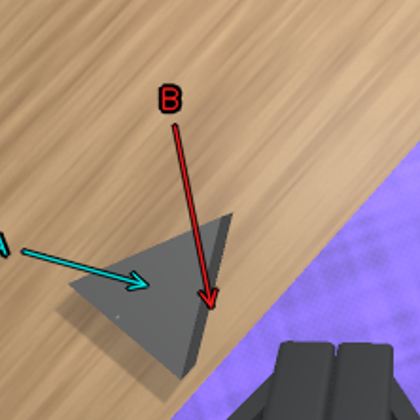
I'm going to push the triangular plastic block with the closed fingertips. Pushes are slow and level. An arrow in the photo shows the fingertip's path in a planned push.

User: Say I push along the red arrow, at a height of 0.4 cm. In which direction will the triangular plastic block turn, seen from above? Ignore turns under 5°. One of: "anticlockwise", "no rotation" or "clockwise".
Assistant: clockwise
